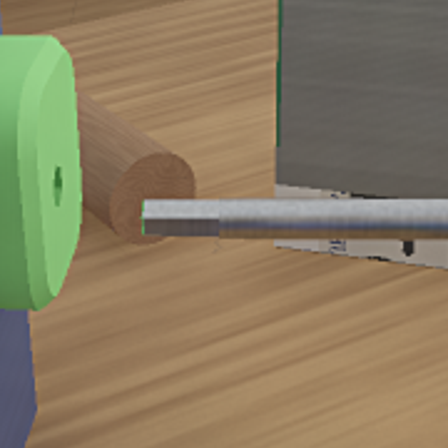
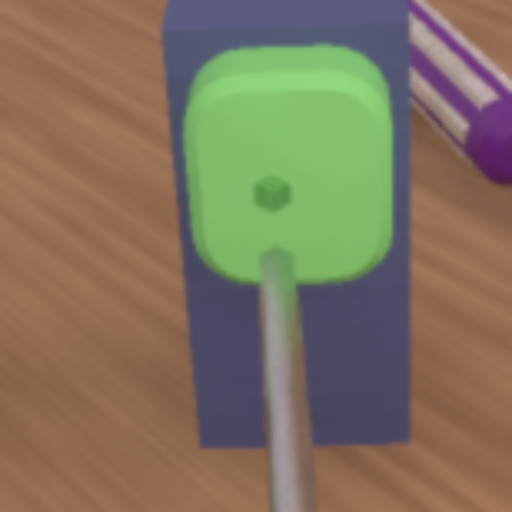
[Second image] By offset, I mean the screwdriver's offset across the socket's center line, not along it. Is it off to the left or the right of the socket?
right
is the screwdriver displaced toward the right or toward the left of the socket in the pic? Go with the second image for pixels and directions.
toward the right
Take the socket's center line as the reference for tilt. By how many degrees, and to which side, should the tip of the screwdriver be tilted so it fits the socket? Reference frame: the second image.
3.2° to the right
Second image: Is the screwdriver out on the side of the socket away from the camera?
Yes
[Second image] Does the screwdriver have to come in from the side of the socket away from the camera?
Yes
